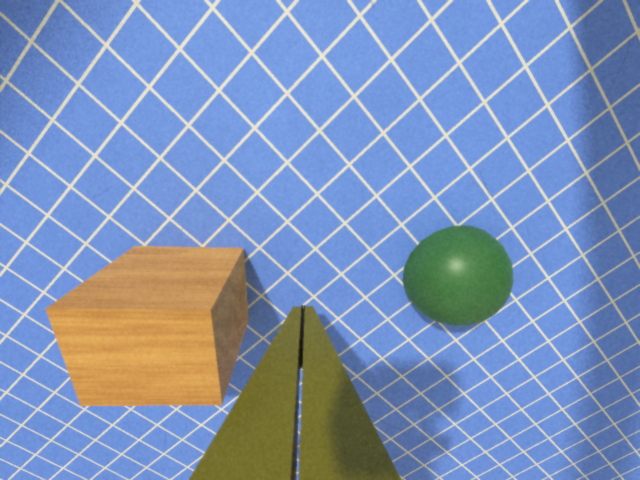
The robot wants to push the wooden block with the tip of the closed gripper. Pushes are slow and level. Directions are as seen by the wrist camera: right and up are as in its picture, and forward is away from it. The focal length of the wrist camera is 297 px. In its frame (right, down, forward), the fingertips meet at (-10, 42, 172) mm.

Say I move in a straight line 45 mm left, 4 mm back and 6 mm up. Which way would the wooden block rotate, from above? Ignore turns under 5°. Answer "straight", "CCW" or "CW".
straight

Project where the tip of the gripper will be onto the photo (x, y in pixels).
(224, 305)

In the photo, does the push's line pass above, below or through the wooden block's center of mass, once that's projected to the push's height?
Through it

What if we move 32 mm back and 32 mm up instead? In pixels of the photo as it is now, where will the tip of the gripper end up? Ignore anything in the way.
(299, 261)

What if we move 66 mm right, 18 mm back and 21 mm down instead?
(428, 362)
